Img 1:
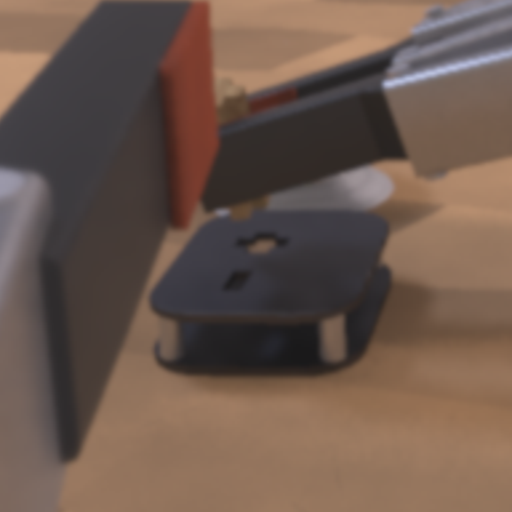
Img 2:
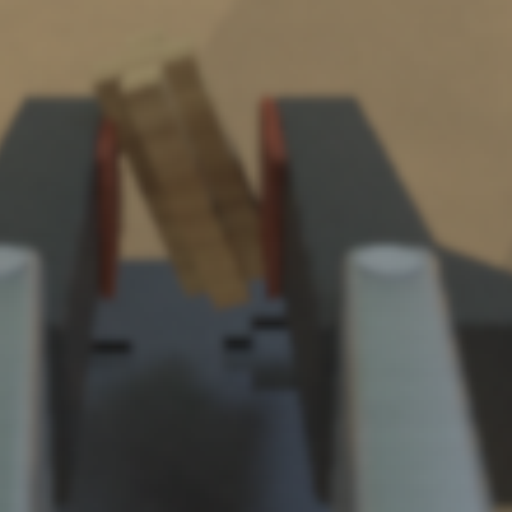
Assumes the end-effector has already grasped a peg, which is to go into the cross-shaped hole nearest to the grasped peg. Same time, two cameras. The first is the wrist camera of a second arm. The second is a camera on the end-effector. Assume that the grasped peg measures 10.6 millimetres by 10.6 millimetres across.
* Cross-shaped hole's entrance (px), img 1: [261, 241]
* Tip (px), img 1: [245, 204]
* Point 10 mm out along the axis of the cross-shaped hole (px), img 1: [258, 198]
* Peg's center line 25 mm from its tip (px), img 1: [220, 107]
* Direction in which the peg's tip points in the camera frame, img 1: [0.13, 0.83, 0.54]
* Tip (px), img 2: [232, 274]
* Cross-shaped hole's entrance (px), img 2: [274, 351]
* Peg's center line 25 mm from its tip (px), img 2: [155, 91]
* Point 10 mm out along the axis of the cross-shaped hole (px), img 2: [275, 287]
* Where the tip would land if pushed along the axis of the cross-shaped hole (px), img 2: [232, 341]
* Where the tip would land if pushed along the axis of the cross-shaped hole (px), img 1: [248, 249]
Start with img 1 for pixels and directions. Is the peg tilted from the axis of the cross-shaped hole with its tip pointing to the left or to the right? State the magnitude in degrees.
Right, 8 degrees
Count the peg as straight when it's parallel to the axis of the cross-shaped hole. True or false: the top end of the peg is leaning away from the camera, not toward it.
False
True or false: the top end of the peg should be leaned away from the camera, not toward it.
True
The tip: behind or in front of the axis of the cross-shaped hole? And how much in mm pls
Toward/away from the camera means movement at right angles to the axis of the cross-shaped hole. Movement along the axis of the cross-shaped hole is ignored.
In front, 4.1 mm
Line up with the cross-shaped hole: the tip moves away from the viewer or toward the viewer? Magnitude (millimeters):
Away, 4.1 mm
